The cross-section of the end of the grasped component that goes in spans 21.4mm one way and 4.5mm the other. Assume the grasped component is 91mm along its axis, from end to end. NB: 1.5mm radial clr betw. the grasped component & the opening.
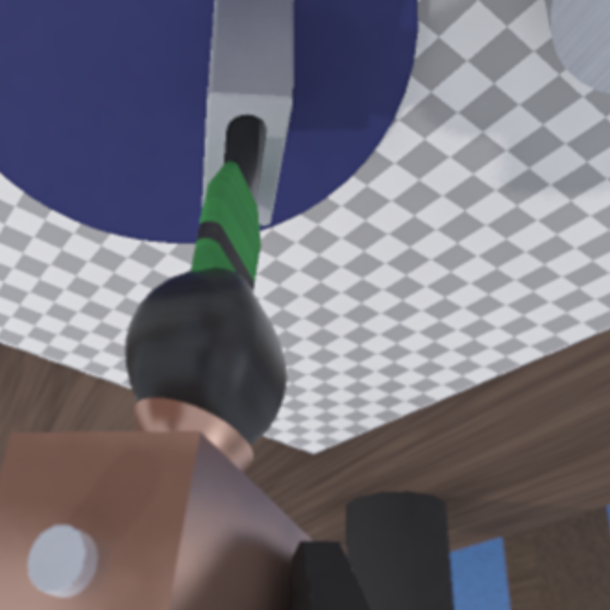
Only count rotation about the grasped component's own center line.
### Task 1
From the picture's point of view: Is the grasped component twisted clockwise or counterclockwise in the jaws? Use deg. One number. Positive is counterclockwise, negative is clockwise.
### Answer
+25.9
